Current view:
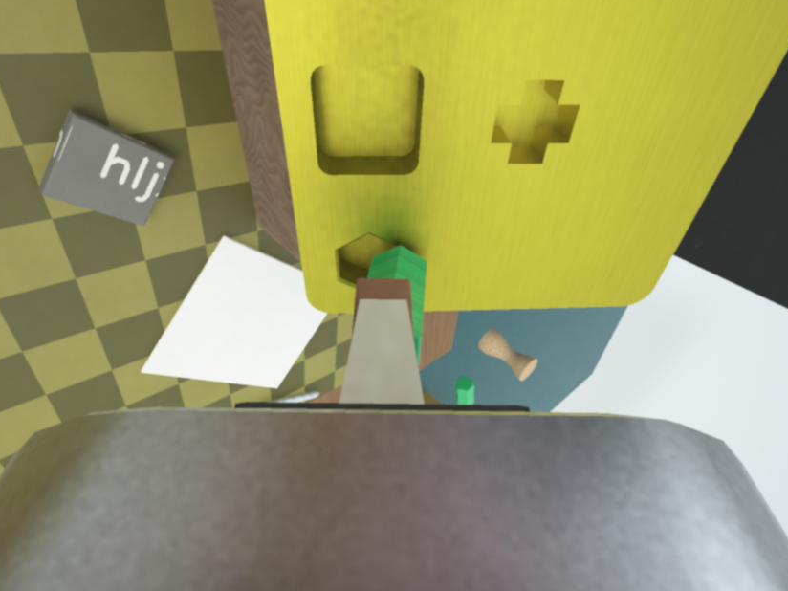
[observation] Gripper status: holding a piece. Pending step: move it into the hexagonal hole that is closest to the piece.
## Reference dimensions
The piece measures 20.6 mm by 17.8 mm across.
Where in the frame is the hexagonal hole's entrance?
[369, 265]
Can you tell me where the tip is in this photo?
[399, 271]
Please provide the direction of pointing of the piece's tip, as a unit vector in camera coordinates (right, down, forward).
[0.11, -0.60, 0.79]
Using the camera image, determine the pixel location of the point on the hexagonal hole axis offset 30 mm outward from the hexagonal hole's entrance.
[372, 328]
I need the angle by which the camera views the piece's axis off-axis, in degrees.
32°
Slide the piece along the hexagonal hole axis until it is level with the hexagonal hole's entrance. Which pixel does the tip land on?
[398, 264]
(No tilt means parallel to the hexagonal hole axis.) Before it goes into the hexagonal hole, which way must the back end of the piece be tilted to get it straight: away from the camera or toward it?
The back end must be tilted 7° away from the camera.
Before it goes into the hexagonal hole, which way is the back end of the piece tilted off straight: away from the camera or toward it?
The back end is tilted 7° toward the camera.
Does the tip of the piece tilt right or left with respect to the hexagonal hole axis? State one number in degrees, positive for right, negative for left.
9
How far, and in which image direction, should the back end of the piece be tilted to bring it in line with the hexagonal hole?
9° to the right
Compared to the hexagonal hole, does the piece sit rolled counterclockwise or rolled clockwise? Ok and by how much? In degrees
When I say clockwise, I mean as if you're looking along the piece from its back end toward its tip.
0°
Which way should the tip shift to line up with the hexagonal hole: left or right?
left
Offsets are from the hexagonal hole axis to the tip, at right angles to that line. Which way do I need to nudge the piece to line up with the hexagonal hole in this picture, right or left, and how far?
Left, 9.9 mm
